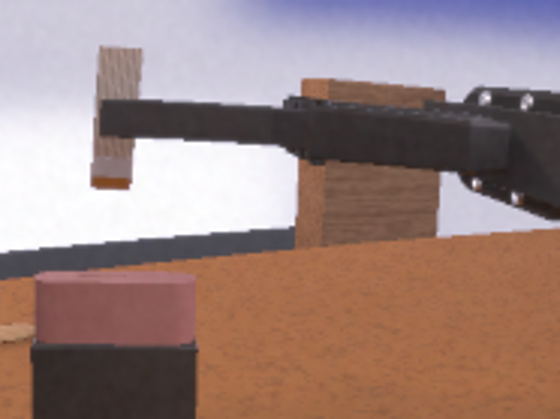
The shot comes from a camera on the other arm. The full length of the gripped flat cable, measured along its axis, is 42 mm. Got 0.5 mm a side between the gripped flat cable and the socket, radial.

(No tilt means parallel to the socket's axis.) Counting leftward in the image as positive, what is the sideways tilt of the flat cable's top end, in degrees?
-3°
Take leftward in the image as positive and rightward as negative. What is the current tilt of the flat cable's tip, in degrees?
3°
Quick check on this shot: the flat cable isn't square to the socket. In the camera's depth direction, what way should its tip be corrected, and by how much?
Toward the camera, 19°
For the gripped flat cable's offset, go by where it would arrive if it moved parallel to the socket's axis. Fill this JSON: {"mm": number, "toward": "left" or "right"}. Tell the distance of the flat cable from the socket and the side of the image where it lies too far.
{"mm": 1.8, "toward": "right"}
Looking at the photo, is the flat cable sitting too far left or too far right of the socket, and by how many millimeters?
Too far right, 1.8 mm
